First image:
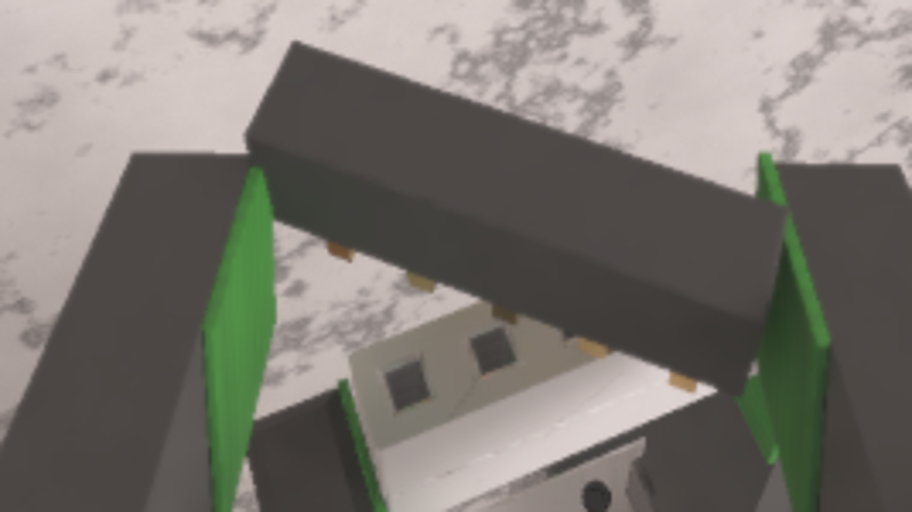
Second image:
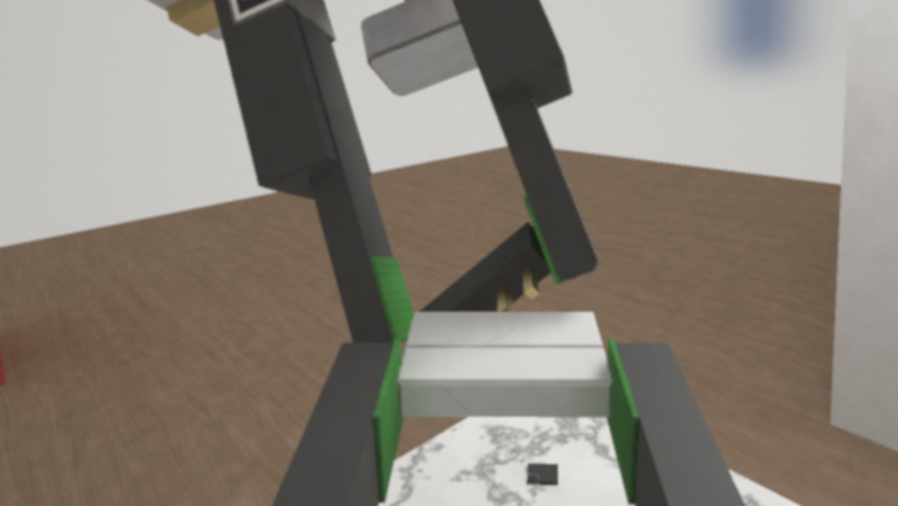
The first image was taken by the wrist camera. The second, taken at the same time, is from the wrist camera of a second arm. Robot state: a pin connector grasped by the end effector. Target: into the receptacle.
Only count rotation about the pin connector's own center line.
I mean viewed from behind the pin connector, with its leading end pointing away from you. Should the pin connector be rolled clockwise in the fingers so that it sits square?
no
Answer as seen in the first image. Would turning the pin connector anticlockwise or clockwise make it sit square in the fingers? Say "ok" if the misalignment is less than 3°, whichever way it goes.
anticlockwise
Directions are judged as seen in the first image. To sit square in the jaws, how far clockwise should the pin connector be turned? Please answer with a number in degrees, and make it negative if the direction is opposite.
-19
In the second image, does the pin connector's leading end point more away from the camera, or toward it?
toward
